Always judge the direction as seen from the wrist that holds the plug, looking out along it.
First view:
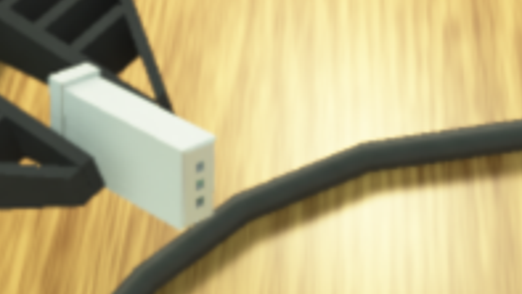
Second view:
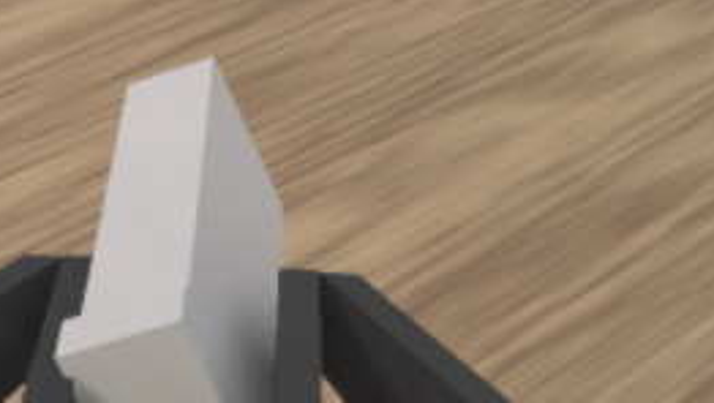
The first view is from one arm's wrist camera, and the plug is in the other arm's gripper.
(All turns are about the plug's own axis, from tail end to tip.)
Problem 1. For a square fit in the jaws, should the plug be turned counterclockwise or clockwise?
clockwise
